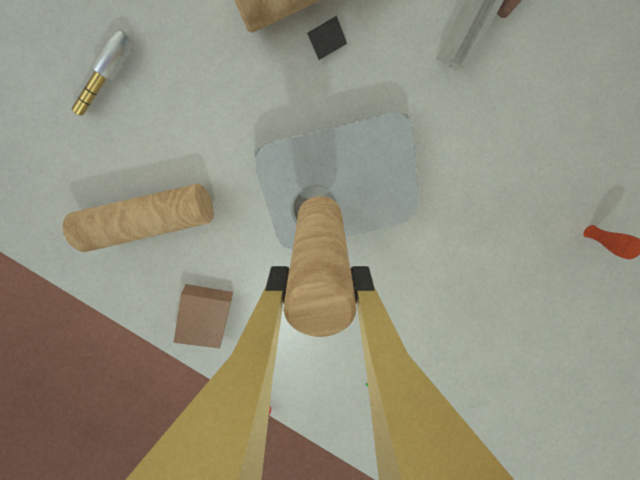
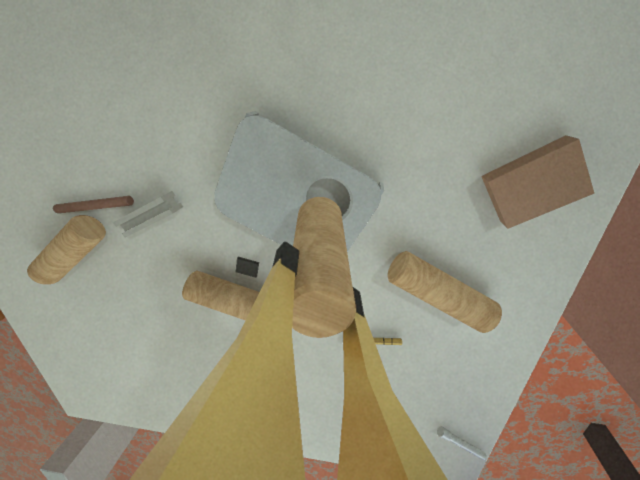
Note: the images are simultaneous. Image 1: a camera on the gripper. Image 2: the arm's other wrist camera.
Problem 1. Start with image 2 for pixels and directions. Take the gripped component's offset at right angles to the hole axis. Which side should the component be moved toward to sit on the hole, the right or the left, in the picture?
right

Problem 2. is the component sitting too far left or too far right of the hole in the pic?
too far left

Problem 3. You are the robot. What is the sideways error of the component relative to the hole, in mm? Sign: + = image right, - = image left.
-1 mm

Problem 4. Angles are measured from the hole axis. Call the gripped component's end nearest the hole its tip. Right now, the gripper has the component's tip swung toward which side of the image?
Left

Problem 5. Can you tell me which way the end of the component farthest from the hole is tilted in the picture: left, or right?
Right

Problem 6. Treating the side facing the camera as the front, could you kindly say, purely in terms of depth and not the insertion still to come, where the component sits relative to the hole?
Behind it

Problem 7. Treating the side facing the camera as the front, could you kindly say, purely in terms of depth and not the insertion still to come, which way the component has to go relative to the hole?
Toward the front
